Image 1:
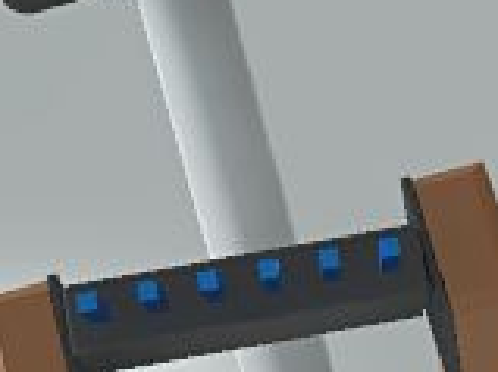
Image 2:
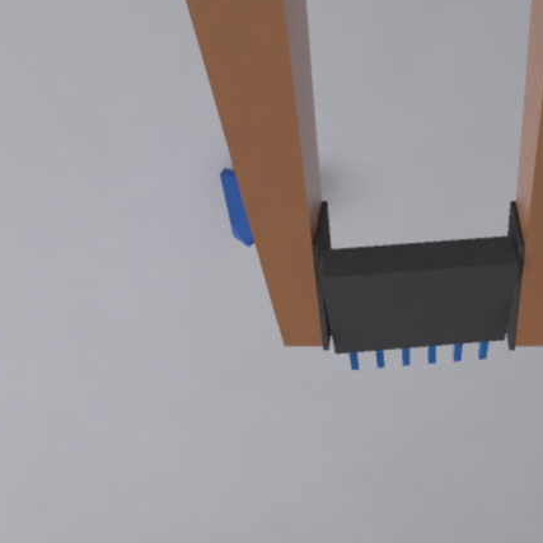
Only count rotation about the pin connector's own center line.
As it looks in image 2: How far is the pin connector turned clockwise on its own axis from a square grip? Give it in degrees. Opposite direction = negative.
-5
